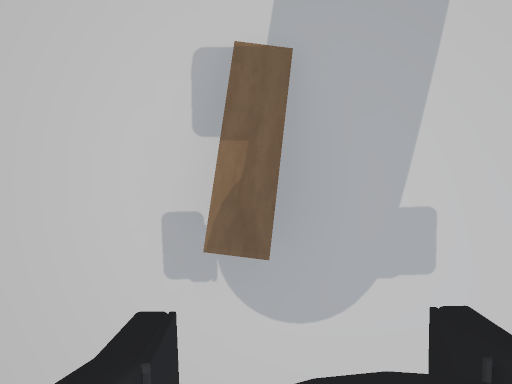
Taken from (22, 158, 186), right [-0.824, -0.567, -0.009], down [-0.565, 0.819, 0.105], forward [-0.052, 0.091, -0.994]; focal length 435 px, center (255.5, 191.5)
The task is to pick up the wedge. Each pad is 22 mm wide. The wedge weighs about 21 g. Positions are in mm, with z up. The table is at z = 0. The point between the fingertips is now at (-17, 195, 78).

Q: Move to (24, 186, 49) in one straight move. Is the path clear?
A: Yes

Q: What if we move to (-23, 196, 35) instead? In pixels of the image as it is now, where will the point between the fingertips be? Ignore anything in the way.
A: (304, 305)

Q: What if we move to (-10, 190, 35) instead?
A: (284, 272)
